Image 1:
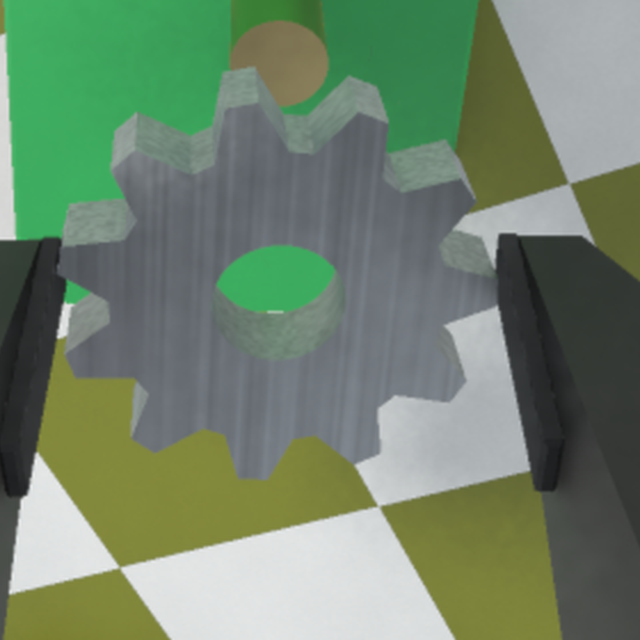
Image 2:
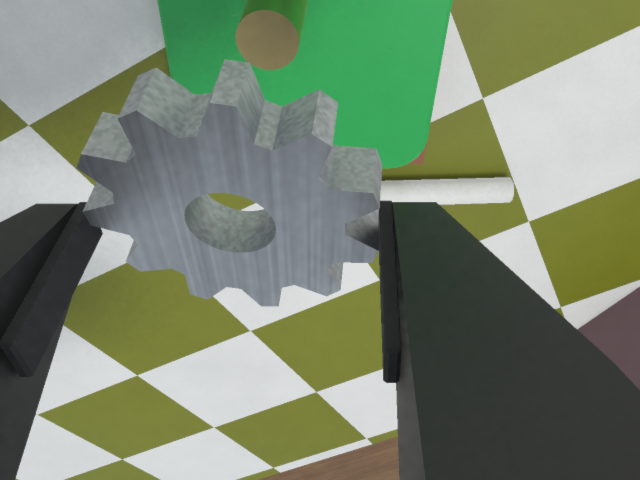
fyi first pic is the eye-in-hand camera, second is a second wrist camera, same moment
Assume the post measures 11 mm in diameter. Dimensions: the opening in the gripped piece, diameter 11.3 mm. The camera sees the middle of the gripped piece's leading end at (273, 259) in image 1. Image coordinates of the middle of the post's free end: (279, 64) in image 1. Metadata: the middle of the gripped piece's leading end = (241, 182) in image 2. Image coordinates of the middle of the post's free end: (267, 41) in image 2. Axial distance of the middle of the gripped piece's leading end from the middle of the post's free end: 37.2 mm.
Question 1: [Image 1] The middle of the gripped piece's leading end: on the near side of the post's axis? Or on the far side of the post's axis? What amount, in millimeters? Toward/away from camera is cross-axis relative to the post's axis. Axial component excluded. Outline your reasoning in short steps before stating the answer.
Image 1: leading end at (273, 259), post at (279, 64)
Image 2: leading end at (241, 182), post at (267, 41)
Let g be the gap along the axis, d the offset away from image 1's camera, and s the offset to the right in image 1
s ≈ -1.3 mm
In image 1 it looks 17.2 mm out along the axis: 0.49 g + 0.87 d + 0.01 s = 17.2
In image 2 it looks 17.8 mm out along the axis: 0.47 g - 0.82 d + 0.34 s = 17.8
Solving: g = 37.0 mm, d = -1.0 mm
Answer: 1.0 mm to the near side

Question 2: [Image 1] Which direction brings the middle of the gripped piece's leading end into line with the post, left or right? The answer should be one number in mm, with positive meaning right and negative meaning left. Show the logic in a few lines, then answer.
Leading end at (273, 259), post at (279, 64)
Gap along the axis ≈ 37.2 mm
Pushed straight on, it lands at (267, 57)
Its miss has a component of 11.9 px left
Scale that way ≈ 8.93 px/mm
Offset = 11.9 / 8.93 = 1.3 mm
Answer: 1.3

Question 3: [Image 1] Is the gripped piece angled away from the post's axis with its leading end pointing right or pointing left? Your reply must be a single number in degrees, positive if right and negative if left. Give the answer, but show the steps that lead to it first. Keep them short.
Leading end at (273, 259)
10 mm back along its center line: (281, 322)
If it were straight, that would be at (276, 333)
The difference has a component of 5.4 px right
At about 12.15 px/mm, that's 5.4 / 12.15 = 0.4 mm
Its rear end leans asin(0.4 / 10) = 2° that way, so its leading end points left
Answer: -2

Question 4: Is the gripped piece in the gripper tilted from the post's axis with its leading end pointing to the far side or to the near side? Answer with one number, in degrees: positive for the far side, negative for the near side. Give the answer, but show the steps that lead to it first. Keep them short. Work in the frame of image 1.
Leading end at (273, 259)
10 mm back along its center line: (281, 322)
If it were straight, that would be at (276, 333)
The difference has a component of 10.4 px to the near side
At about 9.37 px/mm, that's 10.4 / 9.37 = 1.1 mm
Its rear end leans asin(1.1 / 10) = 6° that way, so its leading end points to the far side
Answer: 6

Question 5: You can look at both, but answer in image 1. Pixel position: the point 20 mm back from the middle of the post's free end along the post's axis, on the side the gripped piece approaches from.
(284, 162)

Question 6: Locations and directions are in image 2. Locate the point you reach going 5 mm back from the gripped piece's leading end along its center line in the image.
(233, 210)

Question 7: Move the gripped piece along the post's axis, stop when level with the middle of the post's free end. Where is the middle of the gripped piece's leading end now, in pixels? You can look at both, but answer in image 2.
(275, 46)
